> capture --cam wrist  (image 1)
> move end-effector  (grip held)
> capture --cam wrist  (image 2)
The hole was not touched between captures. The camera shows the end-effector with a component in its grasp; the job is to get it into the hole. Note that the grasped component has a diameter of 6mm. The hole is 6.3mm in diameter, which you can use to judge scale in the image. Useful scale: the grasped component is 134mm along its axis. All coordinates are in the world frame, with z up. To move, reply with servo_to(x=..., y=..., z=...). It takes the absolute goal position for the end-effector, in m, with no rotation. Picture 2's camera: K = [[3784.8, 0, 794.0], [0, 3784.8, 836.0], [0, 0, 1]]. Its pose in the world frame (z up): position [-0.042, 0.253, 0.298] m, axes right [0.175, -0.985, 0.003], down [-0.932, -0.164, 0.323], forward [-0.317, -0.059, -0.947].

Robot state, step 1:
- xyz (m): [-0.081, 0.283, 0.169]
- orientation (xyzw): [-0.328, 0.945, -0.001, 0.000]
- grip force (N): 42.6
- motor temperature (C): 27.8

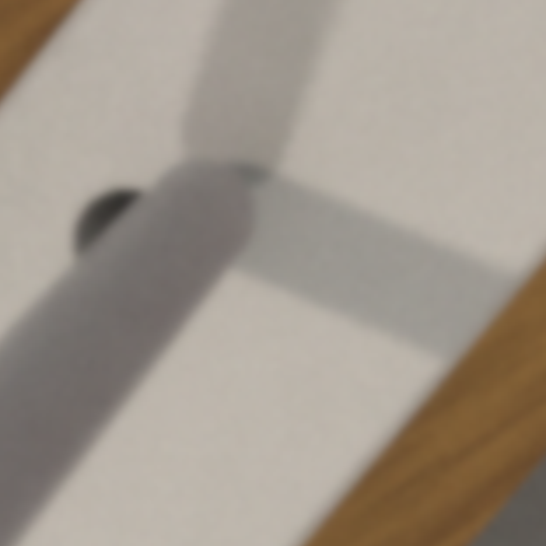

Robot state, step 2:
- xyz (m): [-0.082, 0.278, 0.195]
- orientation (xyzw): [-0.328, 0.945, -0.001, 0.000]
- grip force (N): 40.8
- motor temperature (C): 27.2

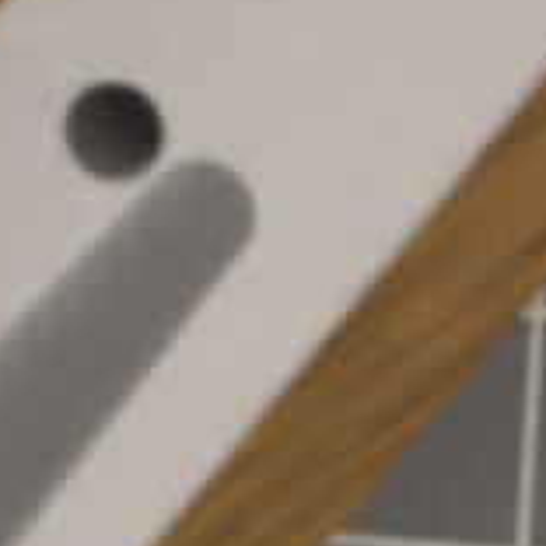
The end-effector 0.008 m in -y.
servo_to(x=-0.082, y=0.270, z=0.195)
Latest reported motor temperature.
27.2 C
